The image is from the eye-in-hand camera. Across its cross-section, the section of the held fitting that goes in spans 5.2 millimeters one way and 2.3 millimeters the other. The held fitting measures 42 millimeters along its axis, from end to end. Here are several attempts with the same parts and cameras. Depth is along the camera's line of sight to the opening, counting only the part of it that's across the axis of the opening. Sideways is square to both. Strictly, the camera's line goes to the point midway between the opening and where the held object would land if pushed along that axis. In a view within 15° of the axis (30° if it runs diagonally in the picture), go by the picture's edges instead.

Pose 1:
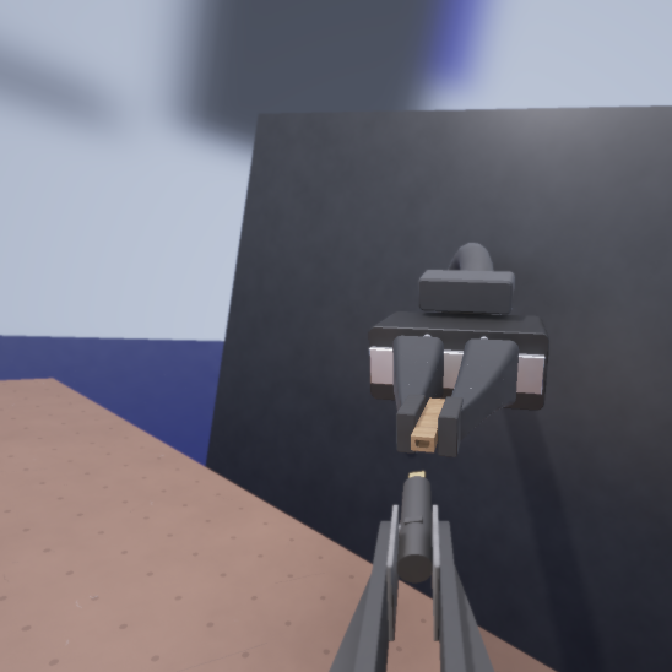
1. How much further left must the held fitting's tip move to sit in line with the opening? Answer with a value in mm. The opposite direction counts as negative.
+2.6
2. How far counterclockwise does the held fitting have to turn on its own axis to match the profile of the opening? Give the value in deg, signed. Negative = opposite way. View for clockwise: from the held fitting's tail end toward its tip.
-8
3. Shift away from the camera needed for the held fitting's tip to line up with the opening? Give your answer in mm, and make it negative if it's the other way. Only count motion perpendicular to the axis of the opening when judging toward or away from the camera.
-1.2
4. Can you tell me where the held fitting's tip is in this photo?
(417, 475)
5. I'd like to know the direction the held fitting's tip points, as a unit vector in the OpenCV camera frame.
[0.00, -0.30, 0.96]

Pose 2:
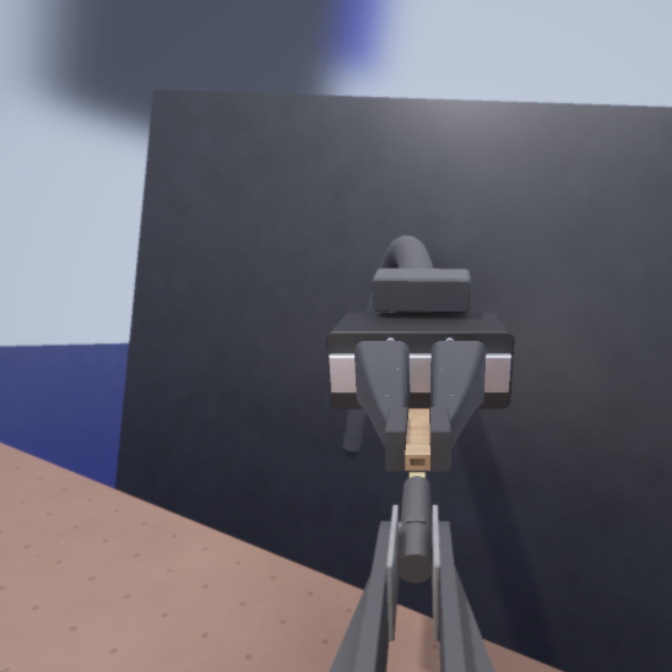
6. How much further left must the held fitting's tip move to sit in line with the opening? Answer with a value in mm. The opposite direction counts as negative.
0.0
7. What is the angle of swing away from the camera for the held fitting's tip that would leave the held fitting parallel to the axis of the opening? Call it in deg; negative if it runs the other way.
0
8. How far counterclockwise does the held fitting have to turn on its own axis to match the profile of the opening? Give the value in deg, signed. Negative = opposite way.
0
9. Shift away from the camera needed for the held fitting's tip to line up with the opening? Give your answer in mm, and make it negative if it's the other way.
0.0
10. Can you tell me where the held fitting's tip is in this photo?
(417, 475)
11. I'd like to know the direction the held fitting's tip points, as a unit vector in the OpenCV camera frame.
[0.00, -0.30, 0.96]

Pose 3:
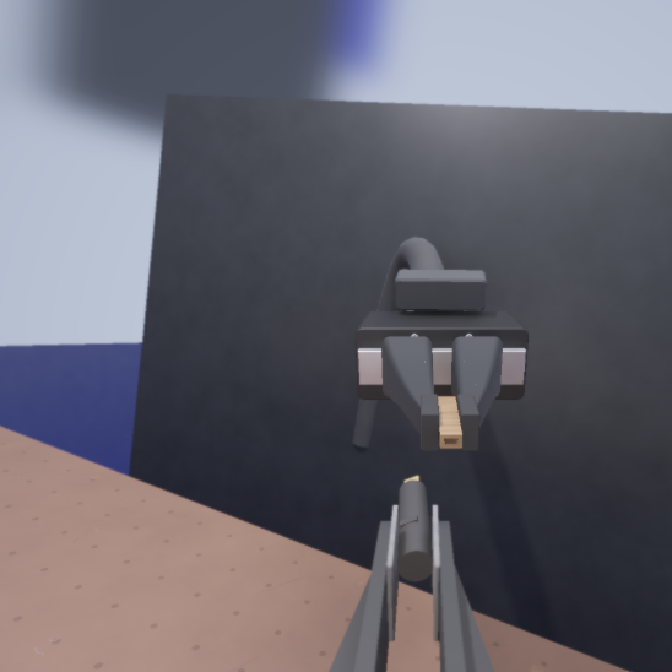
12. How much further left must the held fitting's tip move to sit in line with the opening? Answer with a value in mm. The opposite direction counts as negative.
-15.0
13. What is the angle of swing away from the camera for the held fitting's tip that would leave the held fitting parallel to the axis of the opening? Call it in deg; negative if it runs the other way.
-4
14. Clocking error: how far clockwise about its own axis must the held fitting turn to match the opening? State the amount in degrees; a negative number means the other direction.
+21
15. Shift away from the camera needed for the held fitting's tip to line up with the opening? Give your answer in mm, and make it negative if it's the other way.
+1.2
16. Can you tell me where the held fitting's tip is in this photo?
(412, 480)
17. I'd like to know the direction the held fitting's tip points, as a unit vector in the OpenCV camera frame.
[-0.05, -0.23, 0.97]

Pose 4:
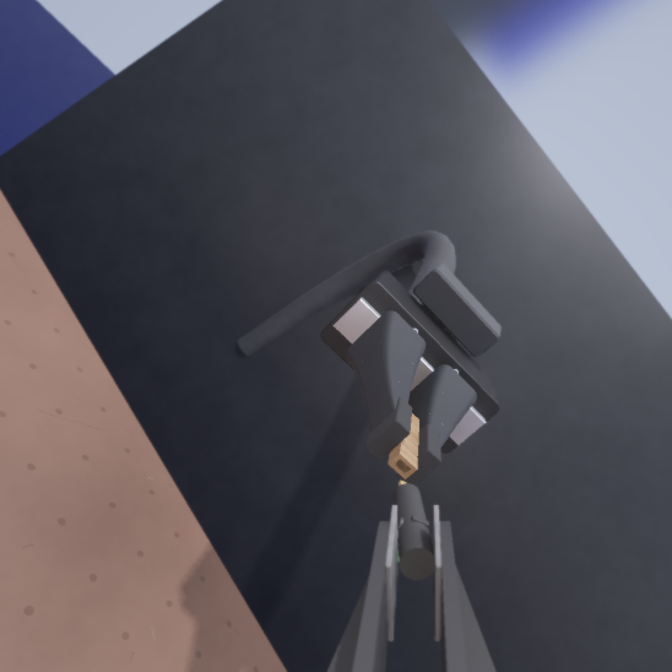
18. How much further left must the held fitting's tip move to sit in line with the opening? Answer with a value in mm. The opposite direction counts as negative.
+1.6
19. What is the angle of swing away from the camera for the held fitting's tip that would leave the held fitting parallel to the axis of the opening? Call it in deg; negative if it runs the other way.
-8
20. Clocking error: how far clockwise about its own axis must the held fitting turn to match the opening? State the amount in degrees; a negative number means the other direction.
+18
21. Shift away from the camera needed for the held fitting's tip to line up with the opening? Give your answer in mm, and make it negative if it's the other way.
-1.2
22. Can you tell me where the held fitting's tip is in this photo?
(405, 485)
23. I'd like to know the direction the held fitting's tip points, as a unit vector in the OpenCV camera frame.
[-0.12, -0.18, 0.98]

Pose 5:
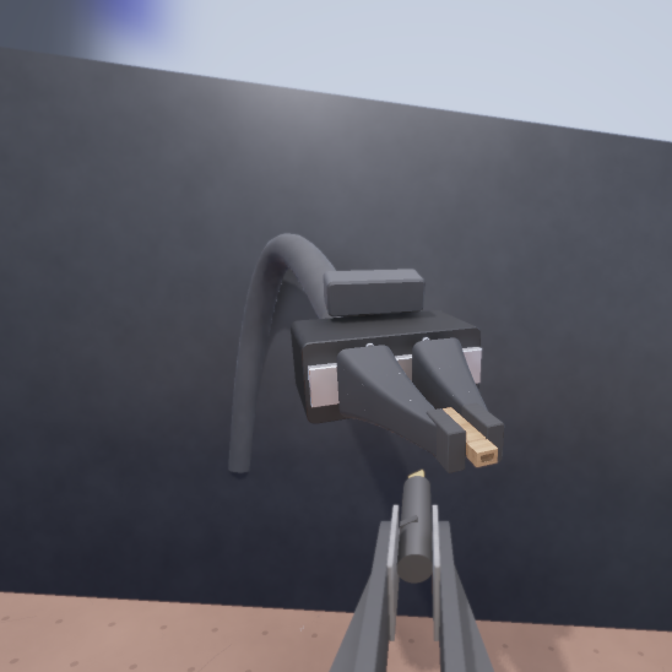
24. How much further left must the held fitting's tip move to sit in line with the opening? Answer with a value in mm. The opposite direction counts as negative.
-22.8
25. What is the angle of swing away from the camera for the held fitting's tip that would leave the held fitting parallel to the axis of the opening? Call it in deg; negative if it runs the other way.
-14
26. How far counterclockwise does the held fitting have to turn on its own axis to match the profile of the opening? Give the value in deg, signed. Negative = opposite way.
-26
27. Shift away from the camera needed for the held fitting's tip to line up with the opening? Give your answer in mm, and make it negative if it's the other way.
+20.0
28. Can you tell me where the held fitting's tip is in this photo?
(417, 475)
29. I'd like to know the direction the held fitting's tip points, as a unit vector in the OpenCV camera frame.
[0.00, -0.30, 0.96]

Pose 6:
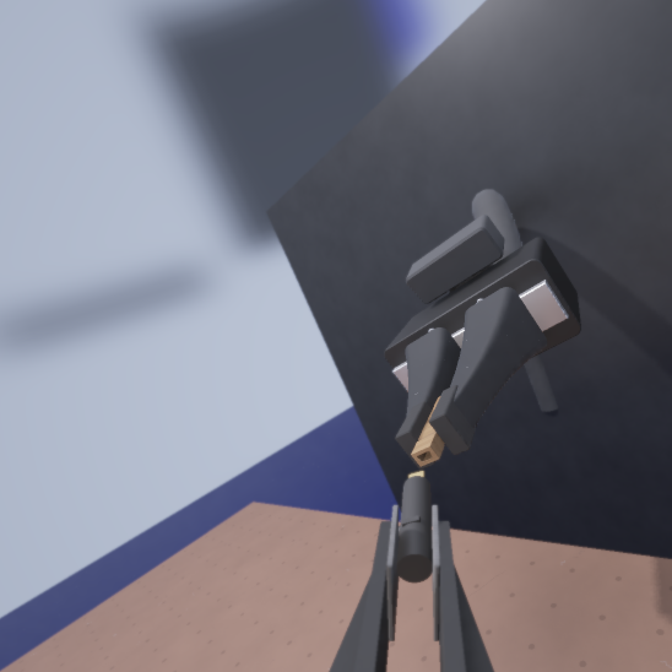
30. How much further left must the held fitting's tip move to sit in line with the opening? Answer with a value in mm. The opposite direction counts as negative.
+0.1
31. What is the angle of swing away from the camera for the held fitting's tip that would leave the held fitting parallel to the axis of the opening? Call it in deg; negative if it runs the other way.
-14
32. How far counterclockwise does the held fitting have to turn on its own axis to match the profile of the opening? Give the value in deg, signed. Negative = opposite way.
+18
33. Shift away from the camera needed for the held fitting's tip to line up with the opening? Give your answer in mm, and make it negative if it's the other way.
+1.2
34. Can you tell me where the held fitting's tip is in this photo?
(417, 475)
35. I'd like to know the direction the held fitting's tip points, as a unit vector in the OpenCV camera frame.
[0.00, -0.30, 0.96]

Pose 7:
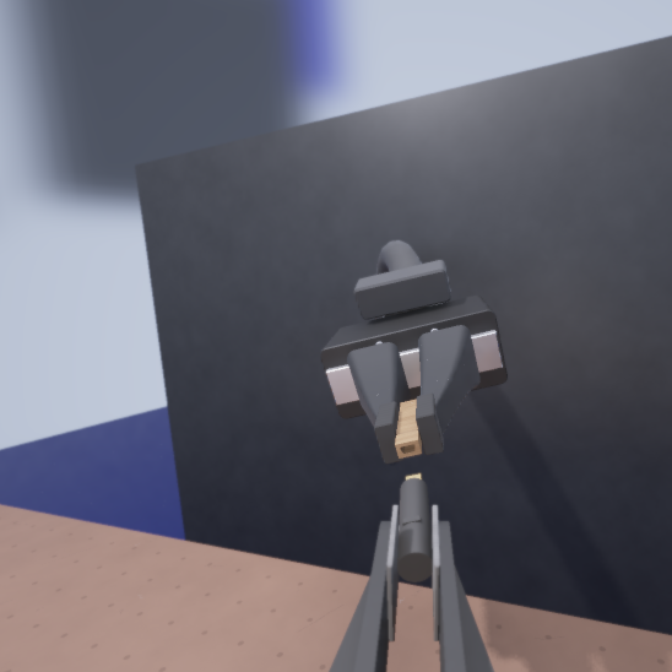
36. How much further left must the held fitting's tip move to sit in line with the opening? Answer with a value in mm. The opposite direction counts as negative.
+2.5
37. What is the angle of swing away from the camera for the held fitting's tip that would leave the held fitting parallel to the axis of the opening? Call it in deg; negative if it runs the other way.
-2
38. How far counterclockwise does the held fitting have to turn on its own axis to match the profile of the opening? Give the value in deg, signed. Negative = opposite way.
+2
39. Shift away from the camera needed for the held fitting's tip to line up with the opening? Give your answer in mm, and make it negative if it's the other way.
-0.7
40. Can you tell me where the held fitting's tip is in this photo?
(413, 478)
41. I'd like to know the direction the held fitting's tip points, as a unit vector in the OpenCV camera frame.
[-0.03, -0.26, 0.96]

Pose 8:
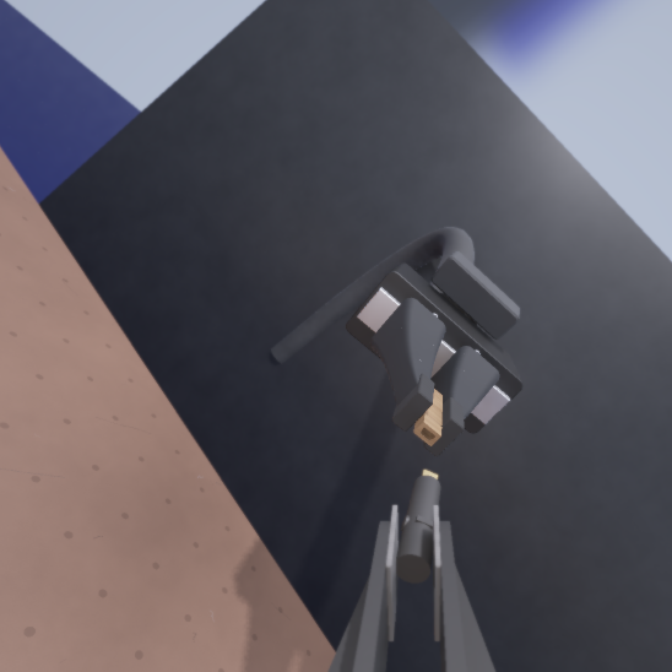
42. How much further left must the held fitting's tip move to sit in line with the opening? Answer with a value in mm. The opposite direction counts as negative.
+2.1
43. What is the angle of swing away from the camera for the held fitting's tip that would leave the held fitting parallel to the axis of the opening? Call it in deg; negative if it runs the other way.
+1
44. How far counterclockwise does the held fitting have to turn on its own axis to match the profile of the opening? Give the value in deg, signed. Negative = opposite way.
-17
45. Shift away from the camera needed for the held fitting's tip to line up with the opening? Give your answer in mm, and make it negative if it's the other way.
-3.8
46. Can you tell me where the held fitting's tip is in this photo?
(429, 474)
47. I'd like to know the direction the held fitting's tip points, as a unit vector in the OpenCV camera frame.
[0.11, -0.31, 0.95]
